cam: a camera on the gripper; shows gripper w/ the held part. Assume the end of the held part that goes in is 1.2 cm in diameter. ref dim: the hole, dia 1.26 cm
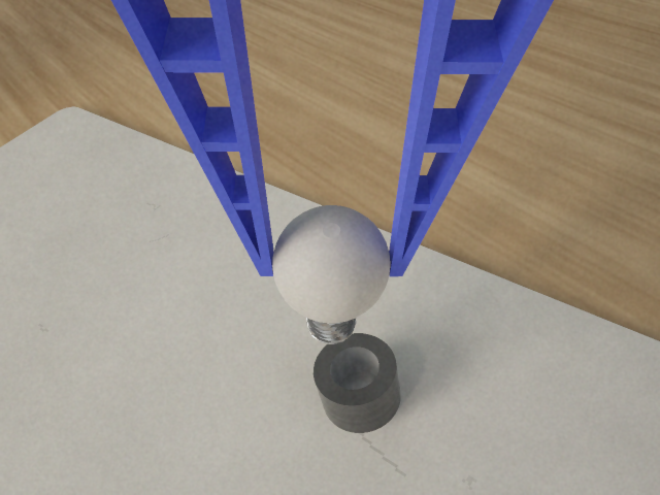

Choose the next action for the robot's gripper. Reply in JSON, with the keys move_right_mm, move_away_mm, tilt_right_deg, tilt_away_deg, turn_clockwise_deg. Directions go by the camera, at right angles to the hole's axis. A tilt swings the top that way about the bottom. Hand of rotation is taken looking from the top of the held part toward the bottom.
{"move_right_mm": 2.8, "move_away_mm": -3.4, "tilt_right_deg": -7, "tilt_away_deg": 12, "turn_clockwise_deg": 0}
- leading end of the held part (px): (331, 322)
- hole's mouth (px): (354, 367)
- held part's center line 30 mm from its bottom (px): (331, 253)
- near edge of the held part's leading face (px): (335, 344)
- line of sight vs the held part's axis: 26 degrees
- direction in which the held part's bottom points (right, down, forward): [-0.01, 0.55, 0.83]
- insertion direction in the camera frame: [0.15, 0.68, 0.71]
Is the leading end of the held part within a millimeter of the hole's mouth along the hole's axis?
no
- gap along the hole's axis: 15.8 mm
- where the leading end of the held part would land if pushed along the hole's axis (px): (341, 359)
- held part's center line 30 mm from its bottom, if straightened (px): (307, 233)
